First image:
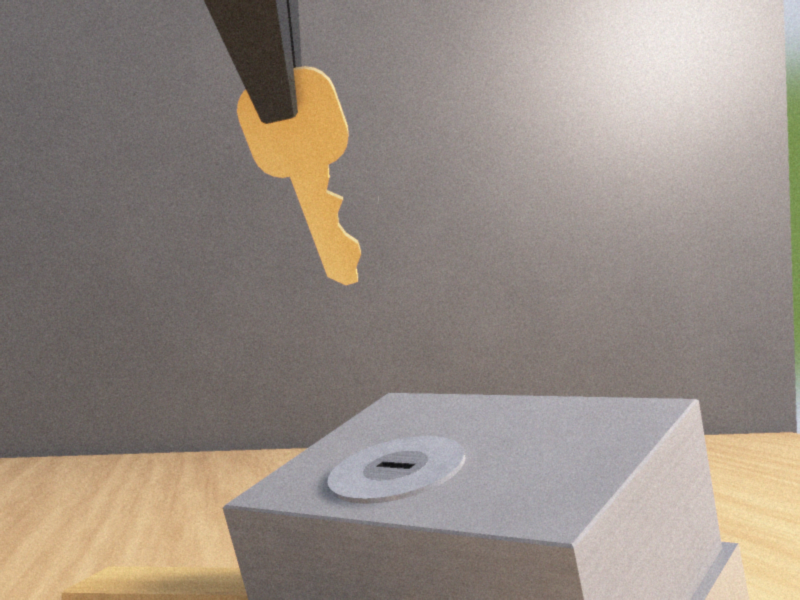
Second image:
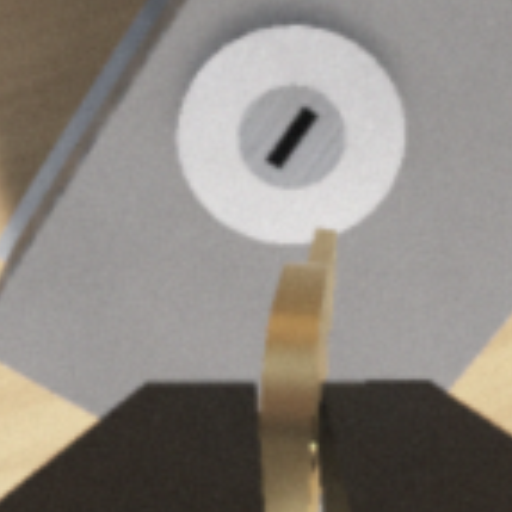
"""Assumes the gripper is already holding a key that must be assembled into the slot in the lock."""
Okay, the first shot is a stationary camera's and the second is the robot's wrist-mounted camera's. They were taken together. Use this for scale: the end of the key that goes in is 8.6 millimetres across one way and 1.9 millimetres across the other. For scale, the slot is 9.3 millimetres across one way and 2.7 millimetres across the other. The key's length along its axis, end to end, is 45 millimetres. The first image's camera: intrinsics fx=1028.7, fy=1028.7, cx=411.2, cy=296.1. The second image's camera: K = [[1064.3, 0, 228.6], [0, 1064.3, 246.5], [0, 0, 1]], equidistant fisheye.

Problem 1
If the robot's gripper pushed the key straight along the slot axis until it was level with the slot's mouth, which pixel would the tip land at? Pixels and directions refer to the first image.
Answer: (395, 463)
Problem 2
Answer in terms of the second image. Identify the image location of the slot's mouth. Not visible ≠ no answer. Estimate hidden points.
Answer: (291, 137)
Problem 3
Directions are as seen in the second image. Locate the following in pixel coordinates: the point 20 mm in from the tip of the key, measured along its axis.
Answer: (312, 340)
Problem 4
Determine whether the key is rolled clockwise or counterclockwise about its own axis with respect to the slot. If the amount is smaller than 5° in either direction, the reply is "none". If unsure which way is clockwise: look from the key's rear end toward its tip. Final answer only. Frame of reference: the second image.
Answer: counterclockwise
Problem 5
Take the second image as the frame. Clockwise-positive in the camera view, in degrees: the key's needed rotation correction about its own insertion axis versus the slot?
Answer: 33°
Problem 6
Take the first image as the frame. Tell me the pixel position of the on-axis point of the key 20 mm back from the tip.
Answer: (319, 194)
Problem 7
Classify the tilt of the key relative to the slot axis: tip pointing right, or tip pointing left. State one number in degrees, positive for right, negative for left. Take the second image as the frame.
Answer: 7
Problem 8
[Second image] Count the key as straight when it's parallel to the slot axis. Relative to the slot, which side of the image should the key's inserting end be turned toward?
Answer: Left
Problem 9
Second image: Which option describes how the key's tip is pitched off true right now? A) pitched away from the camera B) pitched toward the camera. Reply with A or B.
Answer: A
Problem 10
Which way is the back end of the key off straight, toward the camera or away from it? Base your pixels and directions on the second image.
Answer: Toward the camera, by 7°.
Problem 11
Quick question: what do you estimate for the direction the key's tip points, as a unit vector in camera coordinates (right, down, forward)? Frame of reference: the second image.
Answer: [0.14, -0.29, 0.95]
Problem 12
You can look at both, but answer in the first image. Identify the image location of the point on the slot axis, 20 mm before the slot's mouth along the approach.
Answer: (375, 380)
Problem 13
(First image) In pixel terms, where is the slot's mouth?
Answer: (395, 465)
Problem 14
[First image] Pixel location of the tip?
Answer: (352, 281)
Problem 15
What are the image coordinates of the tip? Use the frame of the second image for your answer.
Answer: (325, 262)
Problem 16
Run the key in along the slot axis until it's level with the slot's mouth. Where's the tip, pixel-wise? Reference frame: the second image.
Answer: (299, 137)
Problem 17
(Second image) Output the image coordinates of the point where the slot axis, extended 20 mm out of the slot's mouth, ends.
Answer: (301, 188)
